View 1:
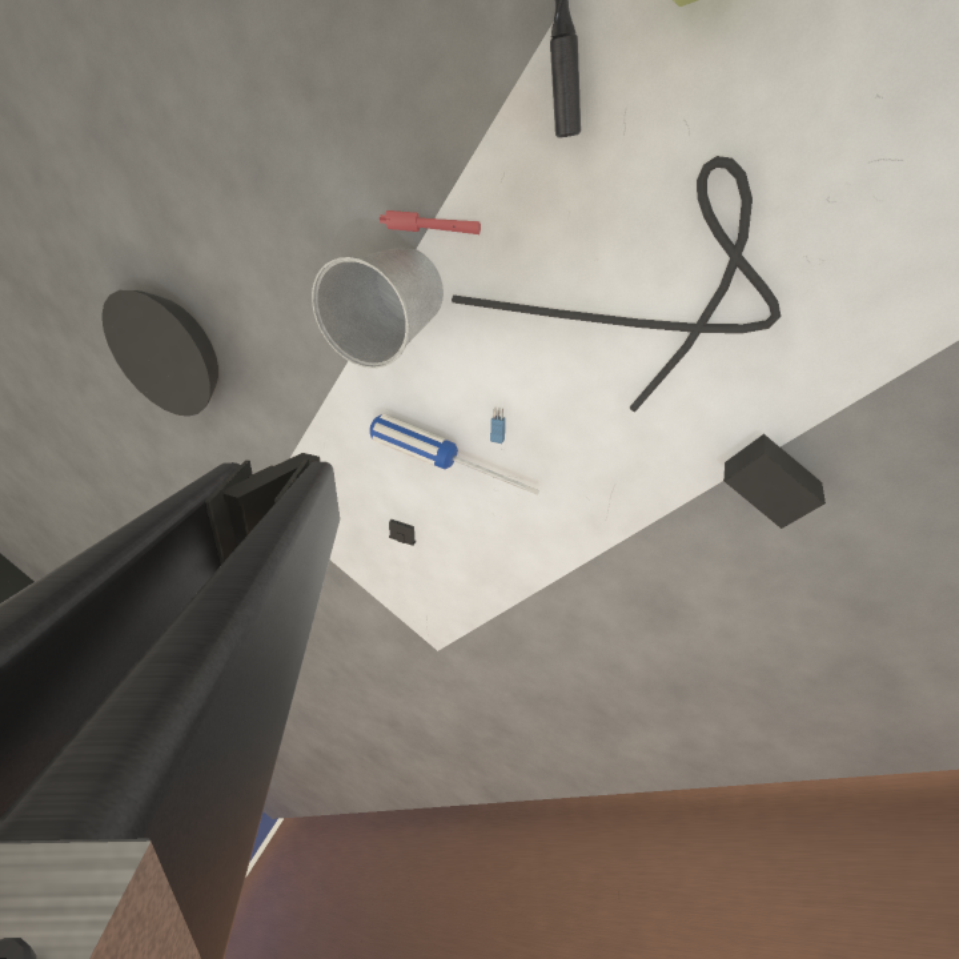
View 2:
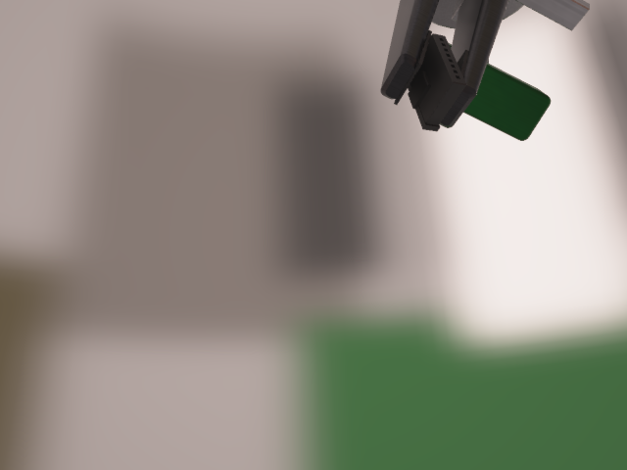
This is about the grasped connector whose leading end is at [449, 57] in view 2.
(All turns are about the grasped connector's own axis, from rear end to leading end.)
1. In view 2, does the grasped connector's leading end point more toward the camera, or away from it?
Toward
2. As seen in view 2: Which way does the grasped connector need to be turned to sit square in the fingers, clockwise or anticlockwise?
Clockwise
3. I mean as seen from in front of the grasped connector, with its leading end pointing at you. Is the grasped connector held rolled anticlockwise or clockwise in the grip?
Anticlockwise
